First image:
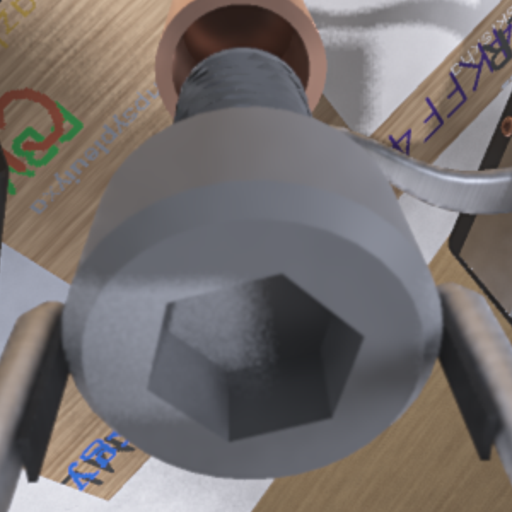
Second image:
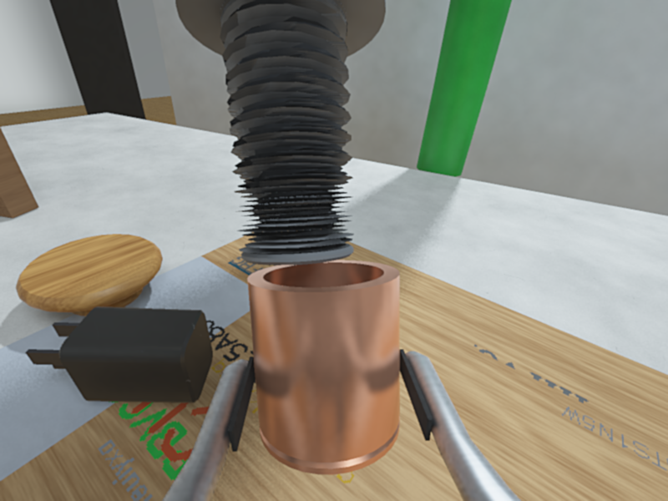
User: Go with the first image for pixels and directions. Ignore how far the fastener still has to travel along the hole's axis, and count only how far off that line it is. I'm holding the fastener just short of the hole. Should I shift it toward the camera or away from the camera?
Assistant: I should shift it toward the camera.
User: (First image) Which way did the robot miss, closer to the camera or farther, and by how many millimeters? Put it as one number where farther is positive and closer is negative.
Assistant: +4.4 mm
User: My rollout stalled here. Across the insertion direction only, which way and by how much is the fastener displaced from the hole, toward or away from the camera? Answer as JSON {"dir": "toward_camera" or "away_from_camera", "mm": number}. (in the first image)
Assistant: {"dir": "away_from_camera", "mm": 4.4}
